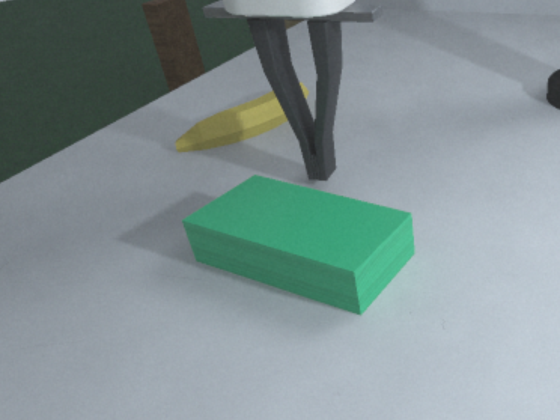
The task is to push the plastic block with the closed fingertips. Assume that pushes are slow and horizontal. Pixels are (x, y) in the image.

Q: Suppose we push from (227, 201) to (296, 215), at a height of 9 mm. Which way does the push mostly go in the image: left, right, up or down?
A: right

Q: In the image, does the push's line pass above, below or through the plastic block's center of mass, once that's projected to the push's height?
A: Above it

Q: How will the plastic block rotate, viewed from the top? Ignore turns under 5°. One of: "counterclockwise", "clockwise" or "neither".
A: clockwise
